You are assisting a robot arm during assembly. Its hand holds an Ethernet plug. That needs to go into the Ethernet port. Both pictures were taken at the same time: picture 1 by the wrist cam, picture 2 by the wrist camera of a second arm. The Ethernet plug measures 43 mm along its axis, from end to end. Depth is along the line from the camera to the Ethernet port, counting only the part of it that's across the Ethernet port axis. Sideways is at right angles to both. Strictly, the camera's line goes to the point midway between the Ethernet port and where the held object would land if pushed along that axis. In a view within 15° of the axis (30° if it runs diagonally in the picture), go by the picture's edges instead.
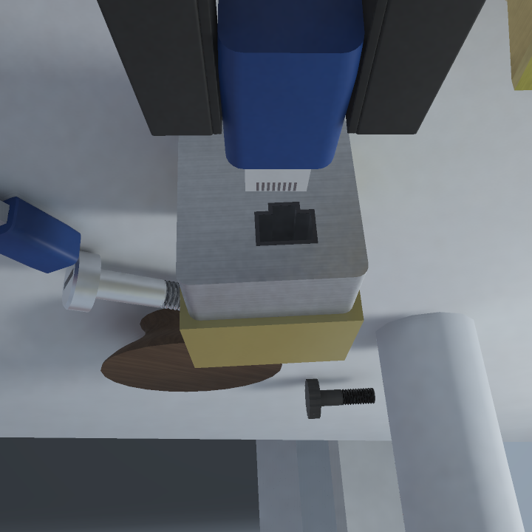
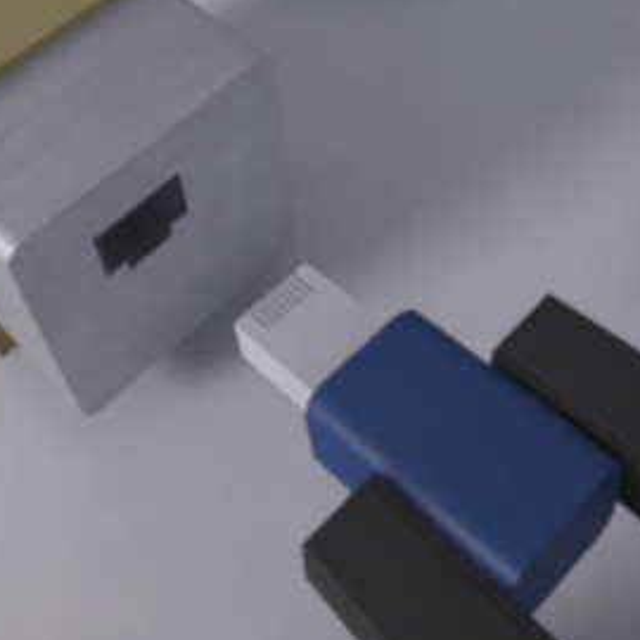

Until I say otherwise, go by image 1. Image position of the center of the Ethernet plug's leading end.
[275, 176]

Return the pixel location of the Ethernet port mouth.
[285, 227]

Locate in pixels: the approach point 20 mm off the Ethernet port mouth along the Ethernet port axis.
[289, 176]

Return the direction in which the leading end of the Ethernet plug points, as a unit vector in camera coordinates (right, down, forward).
[-0.03, 0.32, 0.95]

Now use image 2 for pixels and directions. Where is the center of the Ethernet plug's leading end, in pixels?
[273, 308]

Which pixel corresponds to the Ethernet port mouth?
[142, 224]

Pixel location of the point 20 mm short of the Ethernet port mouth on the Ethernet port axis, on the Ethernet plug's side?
[248, 320]

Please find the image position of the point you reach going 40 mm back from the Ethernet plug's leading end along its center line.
[543, 531]

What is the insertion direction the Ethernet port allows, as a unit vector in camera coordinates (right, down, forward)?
[-0.70, -0.52, 0.49]

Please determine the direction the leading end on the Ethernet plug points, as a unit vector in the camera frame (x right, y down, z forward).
[-0.68, -0.44, 0.58]

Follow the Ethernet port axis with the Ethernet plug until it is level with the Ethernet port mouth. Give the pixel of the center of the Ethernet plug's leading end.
[158, 206]

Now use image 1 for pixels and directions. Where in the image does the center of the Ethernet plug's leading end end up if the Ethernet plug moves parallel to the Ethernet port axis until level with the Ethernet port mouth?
[273, 231]

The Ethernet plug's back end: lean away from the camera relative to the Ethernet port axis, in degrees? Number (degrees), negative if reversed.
-7

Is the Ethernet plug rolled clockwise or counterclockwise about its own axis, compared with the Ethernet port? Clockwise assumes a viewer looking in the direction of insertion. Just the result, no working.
clockwise

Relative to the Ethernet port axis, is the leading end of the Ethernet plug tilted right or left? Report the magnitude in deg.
left, 1°

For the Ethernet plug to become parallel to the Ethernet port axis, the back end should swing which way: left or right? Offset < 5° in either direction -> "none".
none

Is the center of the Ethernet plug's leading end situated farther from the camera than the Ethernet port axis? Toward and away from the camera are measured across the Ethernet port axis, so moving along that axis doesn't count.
no

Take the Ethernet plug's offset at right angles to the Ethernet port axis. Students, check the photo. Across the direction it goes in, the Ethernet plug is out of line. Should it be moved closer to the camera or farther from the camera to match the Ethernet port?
Farther

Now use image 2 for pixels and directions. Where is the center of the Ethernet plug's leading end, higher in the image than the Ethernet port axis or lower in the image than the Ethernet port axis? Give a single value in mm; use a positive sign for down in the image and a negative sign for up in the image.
-3
